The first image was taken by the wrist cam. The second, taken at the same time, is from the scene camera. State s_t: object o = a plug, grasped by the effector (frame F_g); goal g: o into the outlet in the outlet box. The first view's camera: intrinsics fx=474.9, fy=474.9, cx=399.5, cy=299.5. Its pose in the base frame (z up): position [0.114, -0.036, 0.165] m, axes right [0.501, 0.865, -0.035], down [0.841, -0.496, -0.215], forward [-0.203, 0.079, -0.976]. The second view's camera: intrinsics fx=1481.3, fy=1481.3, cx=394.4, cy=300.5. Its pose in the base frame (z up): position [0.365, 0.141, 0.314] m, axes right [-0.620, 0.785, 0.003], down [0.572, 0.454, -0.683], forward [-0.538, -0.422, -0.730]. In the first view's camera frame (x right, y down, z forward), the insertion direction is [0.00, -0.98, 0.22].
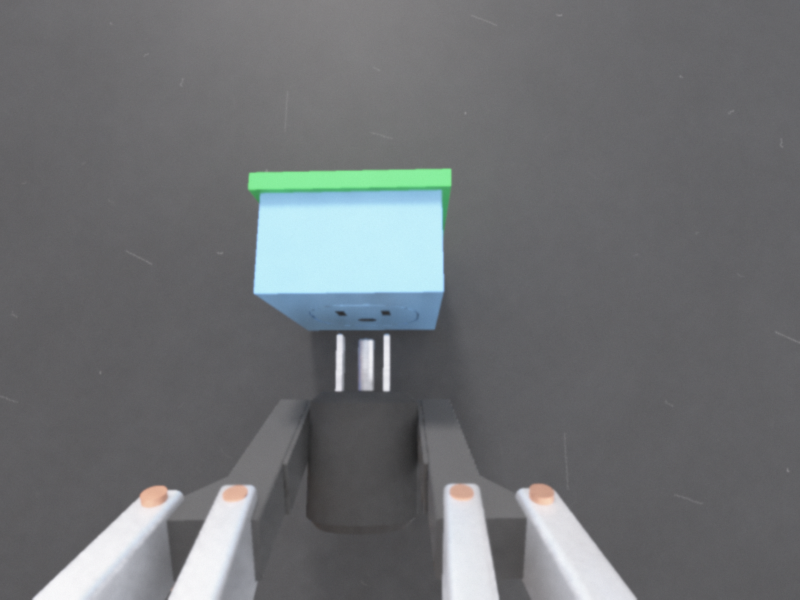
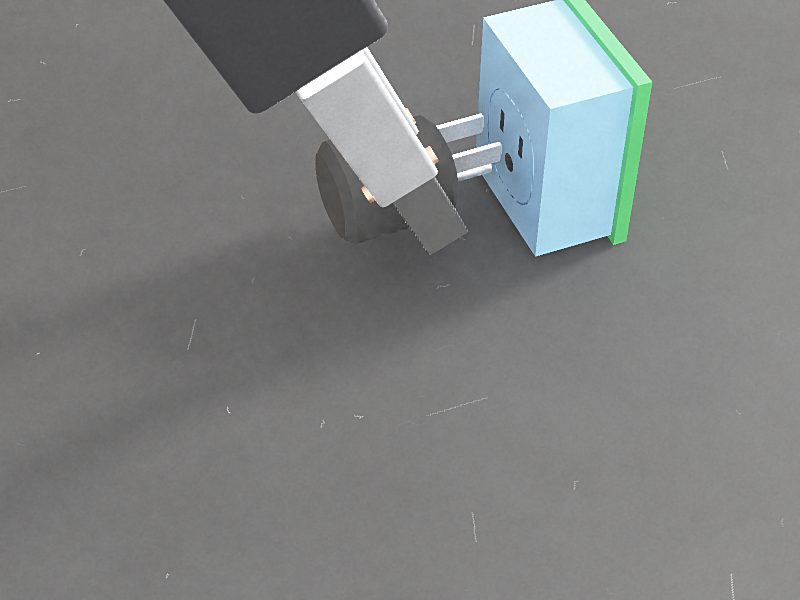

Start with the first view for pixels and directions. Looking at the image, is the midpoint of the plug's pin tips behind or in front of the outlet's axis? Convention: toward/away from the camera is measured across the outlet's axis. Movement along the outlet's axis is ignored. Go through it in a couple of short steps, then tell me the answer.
The first view: tip at (365, 337), outlet at (365, 316)
The second view: tip at (491, 149), outlet at (510, 147)
Let g be the gap along the axis, d the offset away from the first view's camera, and s the offset to the right in the first view
s ≈ 0.0 mm
In the first view it looks 6.0 mm out along the axis: 0.98 g + 0.18 d = 6.0
In the second view it looks -0.8 mm across the axis (down is positive): 0.64 d + 0.77 s = -0.8
Solving: g = 6.4 mm, d = -1.2 mm
=> In front

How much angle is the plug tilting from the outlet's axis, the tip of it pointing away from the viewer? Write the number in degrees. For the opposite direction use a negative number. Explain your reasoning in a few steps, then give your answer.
If it were straight, the plug would be seen about 82° from end-on
It's seen about 84° from end-on
Its rear end leans 84 - 82 = 2° away from the viewer, so its tip points toward the viewer
=> -2
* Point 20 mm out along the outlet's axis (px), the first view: (364, 385)
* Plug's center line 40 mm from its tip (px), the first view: (363, 483)
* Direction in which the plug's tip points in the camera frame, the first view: [0.00, -0.98, 0.19]
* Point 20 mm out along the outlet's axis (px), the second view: (447, 164)
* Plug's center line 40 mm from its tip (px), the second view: (362, 186)
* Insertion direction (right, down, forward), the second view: [0.93, -0.27, 0.26]
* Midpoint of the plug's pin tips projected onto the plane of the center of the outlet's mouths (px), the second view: (510, 144)
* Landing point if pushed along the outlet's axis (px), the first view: (365, 315)
